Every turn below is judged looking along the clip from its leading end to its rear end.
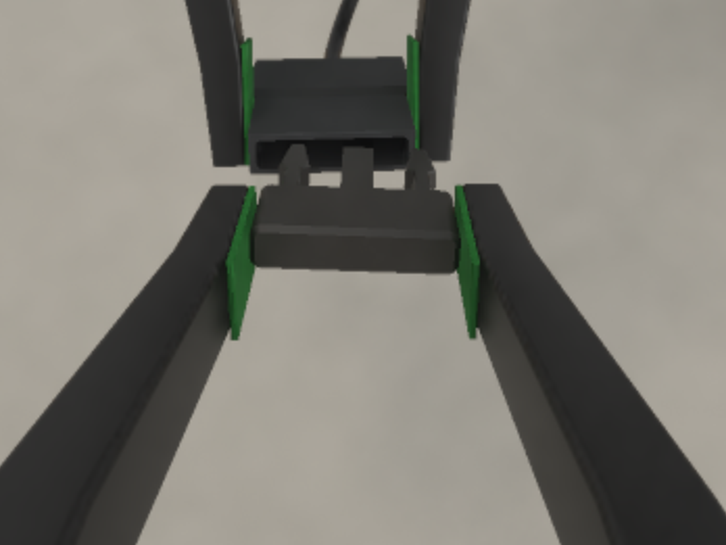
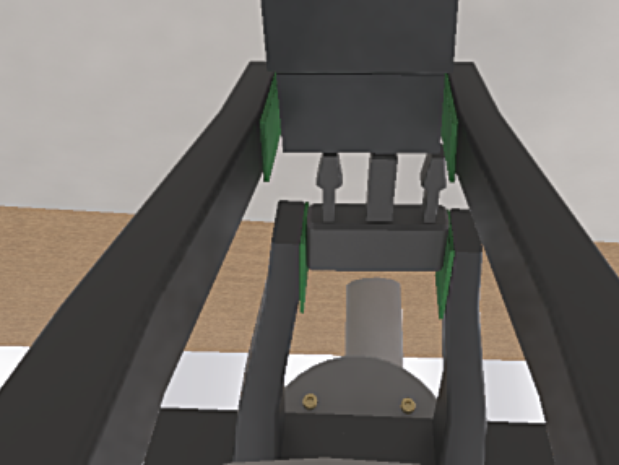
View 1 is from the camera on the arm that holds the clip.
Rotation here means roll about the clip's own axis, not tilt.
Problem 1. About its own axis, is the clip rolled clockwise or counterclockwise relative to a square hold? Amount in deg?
3 degrees counterclockwise
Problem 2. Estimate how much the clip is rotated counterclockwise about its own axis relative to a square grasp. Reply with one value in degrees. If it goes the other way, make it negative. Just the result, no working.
3
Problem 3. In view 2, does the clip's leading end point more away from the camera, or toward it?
toward
